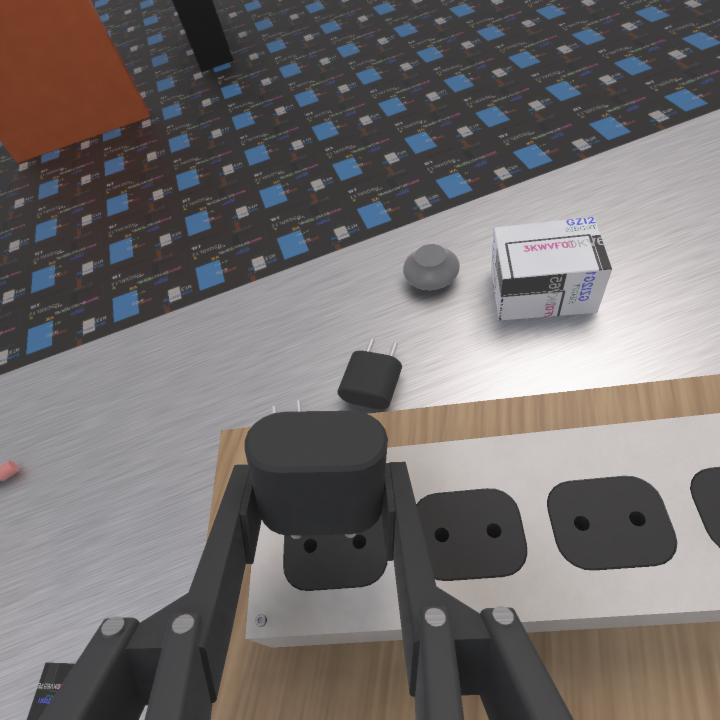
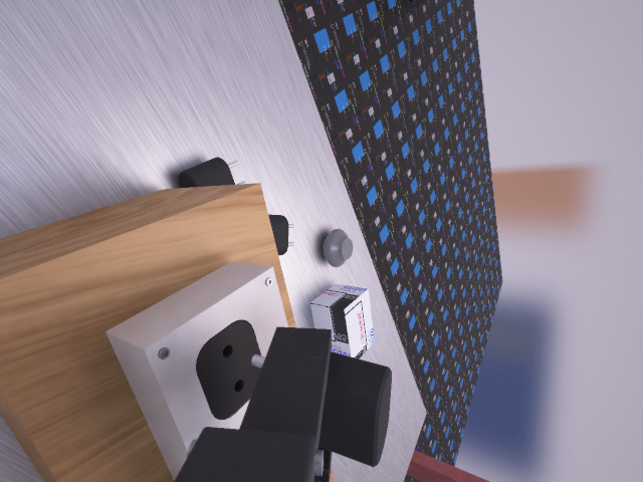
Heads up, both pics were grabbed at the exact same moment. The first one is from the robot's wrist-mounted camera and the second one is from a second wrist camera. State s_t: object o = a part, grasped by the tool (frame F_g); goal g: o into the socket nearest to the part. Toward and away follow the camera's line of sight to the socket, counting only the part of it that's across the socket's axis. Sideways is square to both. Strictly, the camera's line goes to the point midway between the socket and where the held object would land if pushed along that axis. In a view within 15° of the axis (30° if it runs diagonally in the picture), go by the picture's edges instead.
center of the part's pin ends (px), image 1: [323, 533]
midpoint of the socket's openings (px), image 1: [334, 543]
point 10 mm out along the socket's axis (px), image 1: [329, 536]
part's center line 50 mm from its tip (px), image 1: [317, 446]
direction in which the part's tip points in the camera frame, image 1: [-0.01, 0.73, 0.69]
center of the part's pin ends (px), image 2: [255, 376]
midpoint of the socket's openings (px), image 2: [233, 368]
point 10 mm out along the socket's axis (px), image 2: [249, 375]
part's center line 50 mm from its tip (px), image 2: [372, 414]
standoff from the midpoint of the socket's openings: 14.7 mm
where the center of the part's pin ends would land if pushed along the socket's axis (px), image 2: [232, 367]
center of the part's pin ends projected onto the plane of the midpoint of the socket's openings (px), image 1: [332, 544]
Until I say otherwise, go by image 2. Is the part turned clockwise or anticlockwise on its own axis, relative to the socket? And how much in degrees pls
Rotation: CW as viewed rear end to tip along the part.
anticlockwise, 1 degree
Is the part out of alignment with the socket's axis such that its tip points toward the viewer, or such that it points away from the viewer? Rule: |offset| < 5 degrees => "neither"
toward
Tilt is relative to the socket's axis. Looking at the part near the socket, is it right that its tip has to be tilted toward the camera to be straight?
No
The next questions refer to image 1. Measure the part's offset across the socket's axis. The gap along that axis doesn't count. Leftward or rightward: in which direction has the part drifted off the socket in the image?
Leftward
